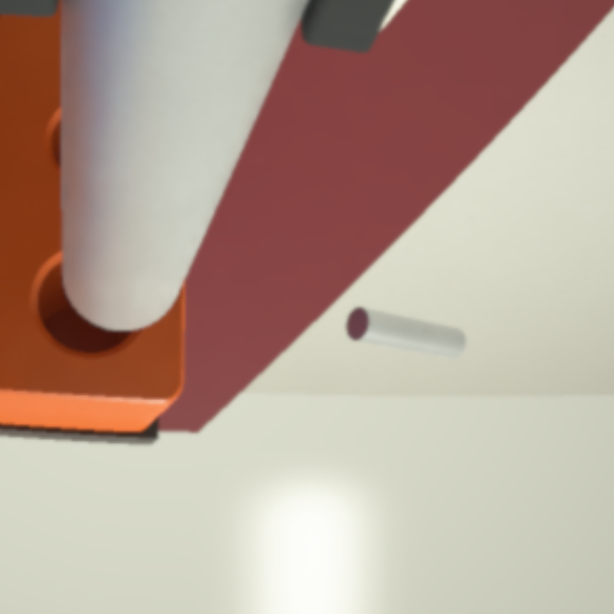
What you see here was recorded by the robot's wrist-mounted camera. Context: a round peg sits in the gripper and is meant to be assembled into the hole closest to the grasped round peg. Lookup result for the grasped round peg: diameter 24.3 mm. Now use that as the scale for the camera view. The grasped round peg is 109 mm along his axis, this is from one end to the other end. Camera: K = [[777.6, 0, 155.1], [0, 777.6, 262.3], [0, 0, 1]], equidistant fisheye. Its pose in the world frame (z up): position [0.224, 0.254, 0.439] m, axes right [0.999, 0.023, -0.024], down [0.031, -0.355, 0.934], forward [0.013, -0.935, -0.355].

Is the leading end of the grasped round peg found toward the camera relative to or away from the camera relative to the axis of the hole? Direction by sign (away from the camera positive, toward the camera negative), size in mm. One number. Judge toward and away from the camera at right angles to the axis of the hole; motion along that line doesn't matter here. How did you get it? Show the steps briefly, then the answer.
Tip at x=121, y=273, hole at x=90, y=300
Gap along the axis ≈ 28.7 mm
Pushed straight in, it lands at x=107, y=313
Its miss has a component of 7.3 px toward the camera
Scale that way ≈ 3.98 px/mm
Offset = 7.3 / 3.98 = 1.8 mm
Answer: -1.8
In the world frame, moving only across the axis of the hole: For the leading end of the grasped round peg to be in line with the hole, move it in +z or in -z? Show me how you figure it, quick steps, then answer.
Move right ≈ -4.9 mm, along [0.96, -0.13, 0.23]
Move away from the camera ≈ 1.8 mm, along [0.23, -0.03, -0.97]
z: -4.9 × 0.23 + 1.8 × -0.97 = -2.9 mm
Answer: -z
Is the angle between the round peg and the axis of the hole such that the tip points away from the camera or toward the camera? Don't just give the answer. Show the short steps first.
If it were straight, the round peg would be seen about 21° from end-on
It's seen about 19° from end-on
Its rear end leans 21 - 19 = 2° toward the camera, so its tip points away from the camera
Answer: Away
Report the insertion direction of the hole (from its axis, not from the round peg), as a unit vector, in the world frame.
[-0.14, -0.99, 0.00]
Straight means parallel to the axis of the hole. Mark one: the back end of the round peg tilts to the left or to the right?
left
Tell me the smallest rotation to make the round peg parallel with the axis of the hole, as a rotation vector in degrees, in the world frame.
[-1, 0, -3]
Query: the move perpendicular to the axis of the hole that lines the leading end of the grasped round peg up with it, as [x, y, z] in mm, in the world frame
[-4.3, 0.6, -2.9]
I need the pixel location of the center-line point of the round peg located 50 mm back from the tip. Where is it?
x=144, y=161
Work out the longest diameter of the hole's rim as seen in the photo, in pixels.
105 px
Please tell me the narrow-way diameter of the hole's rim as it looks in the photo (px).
99 px
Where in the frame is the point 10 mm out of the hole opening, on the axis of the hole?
x=93, y=287
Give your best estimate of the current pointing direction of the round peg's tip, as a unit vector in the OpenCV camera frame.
[-0.11, 0.33, 0.94]
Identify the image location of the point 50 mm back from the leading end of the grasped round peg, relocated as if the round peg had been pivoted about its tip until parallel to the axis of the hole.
x=162, y=158
